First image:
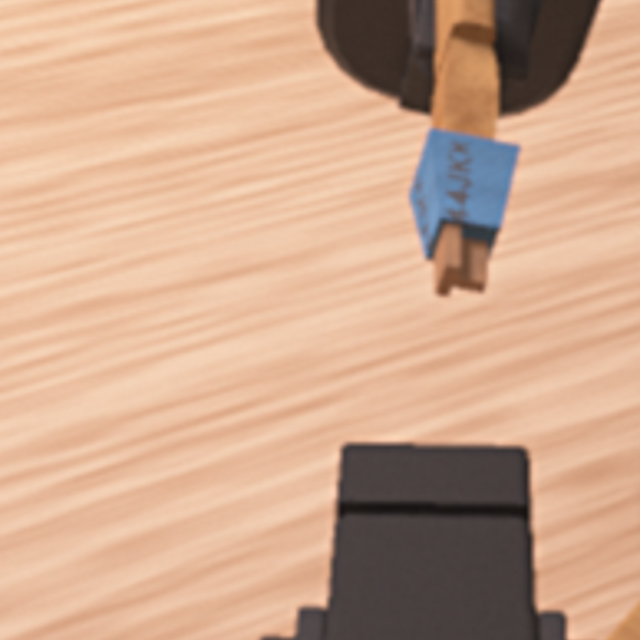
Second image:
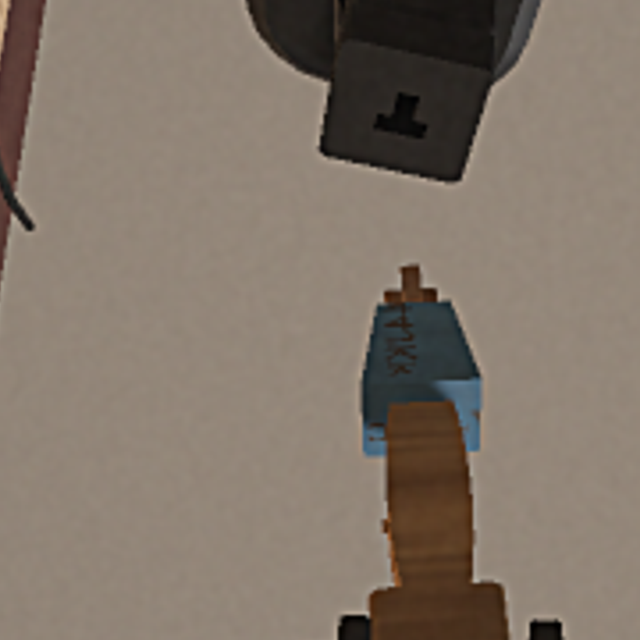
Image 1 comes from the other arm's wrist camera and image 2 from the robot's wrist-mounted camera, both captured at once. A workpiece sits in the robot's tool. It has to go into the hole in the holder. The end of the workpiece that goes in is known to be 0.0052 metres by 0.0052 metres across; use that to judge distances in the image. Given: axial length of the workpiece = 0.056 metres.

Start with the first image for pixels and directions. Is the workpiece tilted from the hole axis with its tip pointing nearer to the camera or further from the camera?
further
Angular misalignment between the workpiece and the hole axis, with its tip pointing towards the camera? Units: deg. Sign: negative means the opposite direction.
-7.6
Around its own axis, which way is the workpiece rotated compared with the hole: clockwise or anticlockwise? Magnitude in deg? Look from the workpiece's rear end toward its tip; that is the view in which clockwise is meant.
anticlockwise, 12.5°
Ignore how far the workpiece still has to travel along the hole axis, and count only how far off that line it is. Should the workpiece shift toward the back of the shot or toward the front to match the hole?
Toward the back
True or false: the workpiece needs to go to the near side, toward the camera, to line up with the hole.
False
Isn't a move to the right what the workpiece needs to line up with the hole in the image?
No
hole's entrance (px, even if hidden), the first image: (433, 505)
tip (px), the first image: (462, 284)
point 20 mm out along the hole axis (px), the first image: (436, 357)
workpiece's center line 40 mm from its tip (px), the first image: (465, 43)
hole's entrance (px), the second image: (403, 114)
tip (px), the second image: (410, 282)
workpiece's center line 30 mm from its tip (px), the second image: (430, 532)
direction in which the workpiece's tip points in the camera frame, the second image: [-0.07, -0.75, 0.65]
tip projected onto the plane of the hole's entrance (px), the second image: (428, 101)
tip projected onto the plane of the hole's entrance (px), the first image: (462, 489)
